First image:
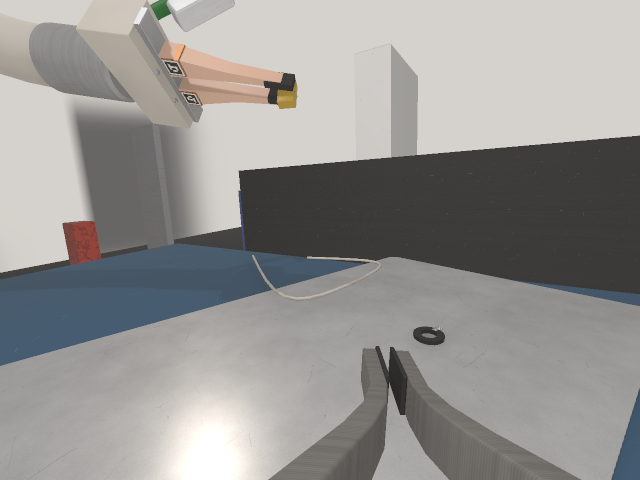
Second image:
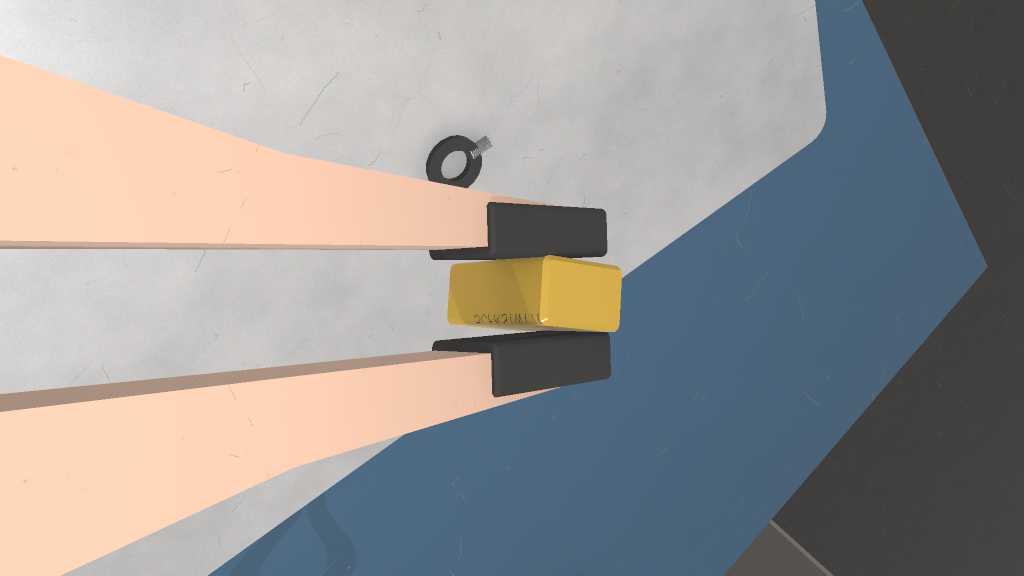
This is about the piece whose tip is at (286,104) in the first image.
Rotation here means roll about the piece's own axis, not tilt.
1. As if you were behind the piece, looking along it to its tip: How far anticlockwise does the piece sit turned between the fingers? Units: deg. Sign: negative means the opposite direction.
-7
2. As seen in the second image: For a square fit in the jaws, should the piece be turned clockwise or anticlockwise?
anticlockwise
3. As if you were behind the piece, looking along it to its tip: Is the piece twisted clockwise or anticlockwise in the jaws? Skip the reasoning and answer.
clockwise
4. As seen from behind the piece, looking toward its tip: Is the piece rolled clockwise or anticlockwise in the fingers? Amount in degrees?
clockwise, 7°
